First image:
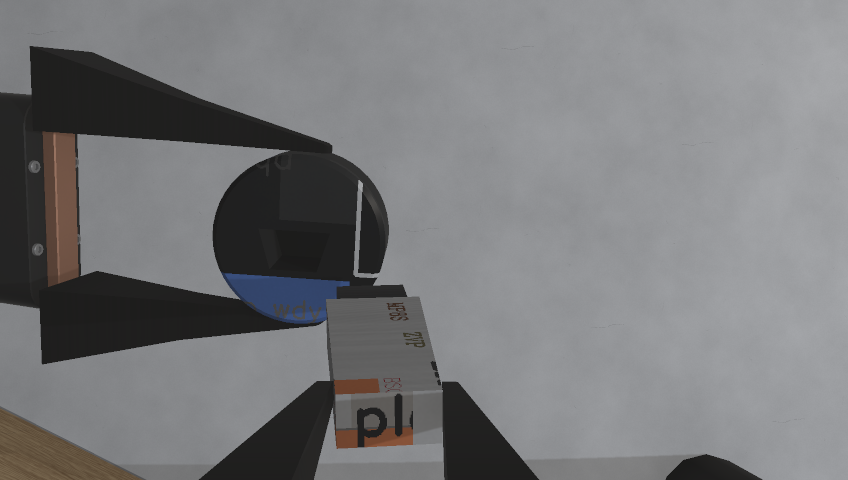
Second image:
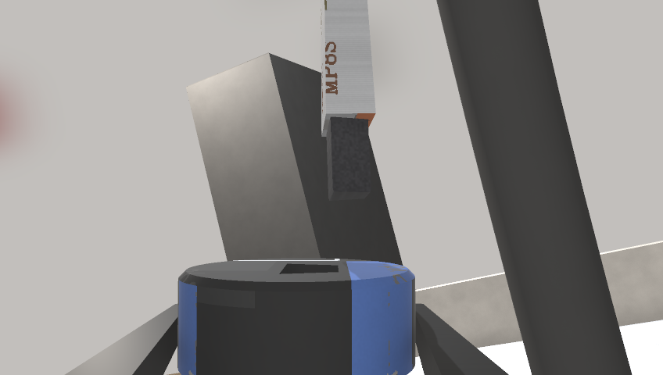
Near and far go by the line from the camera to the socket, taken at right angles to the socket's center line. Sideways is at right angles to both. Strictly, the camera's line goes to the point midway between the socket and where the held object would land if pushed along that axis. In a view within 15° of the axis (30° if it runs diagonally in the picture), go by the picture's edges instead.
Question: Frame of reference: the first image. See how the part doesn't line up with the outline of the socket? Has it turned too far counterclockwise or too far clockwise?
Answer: counterclockwise

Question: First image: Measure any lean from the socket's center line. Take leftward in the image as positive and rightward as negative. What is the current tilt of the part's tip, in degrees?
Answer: 6°

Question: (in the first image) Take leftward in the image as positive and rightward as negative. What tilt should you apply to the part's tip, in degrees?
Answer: -6°

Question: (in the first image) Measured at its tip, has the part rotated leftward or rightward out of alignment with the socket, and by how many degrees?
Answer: Leftward, 6°

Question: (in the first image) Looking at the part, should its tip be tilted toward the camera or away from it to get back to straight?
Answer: toward

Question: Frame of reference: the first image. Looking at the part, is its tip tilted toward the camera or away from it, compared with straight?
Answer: away

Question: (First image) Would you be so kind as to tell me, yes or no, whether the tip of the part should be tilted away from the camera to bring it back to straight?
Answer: No

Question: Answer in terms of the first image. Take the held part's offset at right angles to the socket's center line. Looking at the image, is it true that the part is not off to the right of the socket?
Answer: No

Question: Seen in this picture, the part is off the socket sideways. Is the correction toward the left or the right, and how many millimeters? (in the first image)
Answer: Toward the left, 32.4 mm
